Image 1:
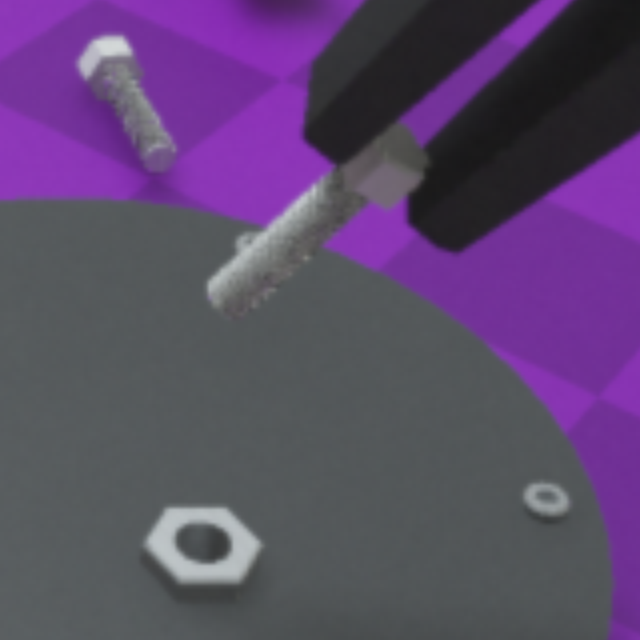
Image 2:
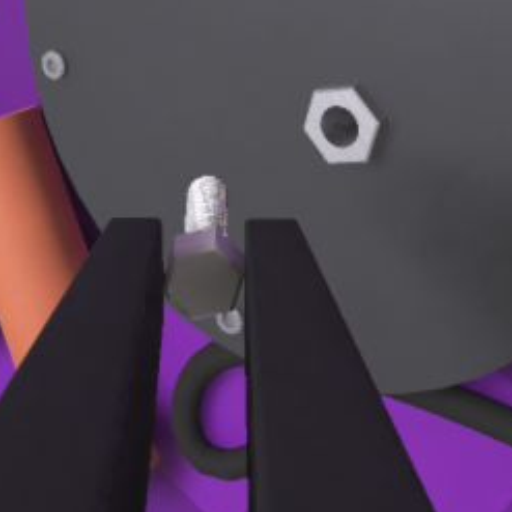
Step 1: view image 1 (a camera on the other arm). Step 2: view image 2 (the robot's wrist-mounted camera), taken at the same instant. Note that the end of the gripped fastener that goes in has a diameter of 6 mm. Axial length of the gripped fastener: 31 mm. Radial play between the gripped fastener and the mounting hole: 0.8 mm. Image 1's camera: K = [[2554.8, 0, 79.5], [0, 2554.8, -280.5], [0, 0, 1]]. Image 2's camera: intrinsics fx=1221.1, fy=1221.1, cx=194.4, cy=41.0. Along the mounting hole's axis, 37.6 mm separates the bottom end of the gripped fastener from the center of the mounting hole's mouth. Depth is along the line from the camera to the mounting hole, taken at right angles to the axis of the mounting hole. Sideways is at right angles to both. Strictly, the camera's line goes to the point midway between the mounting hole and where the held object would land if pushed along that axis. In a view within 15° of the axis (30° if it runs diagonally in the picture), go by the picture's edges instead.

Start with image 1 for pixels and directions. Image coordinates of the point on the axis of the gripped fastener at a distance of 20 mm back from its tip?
(335, 200)

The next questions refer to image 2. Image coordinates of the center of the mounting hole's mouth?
(339, 126)

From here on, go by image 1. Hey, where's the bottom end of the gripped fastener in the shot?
(225, 300)

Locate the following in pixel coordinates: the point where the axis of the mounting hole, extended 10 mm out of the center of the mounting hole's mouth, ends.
(211, 480)

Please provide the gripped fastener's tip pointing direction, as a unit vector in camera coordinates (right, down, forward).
[-0.62, 0.68, 0.39]

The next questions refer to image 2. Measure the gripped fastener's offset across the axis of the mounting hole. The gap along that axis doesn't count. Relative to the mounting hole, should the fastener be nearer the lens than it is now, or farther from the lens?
Nearer

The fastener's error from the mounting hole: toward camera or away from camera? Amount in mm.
Away from camera, 1.1 mm.

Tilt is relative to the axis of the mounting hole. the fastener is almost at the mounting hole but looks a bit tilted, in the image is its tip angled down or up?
its tip is angled up.

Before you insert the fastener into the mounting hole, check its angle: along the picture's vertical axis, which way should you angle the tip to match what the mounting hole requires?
Down

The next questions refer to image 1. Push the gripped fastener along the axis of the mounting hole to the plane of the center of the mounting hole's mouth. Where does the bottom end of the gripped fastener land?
(192, 540)

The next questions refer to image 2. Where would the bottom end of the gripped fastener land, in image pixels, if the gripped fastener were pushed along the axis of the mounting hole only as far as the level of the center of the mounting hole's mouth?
(332, 125)

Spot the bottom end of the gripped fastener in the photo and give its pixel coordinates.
(207, 194)

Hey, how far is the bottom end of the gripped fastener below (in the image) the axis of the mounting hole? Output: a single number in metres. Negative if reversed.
-0.0007

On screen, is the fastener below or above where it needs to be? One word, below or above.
above

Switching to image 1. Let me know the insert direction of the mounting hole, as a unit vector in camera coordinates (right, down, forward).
[-0.08, 0.90, 0.42]

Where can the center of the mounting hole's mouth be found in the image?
(203, 542)

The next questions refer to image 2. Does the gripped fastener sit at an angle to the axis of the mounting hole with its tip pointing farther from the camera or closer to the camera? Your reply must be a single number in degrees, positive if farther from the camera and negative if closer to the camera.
30

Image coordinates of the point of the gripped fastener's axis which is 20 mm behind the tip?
(205, 248)
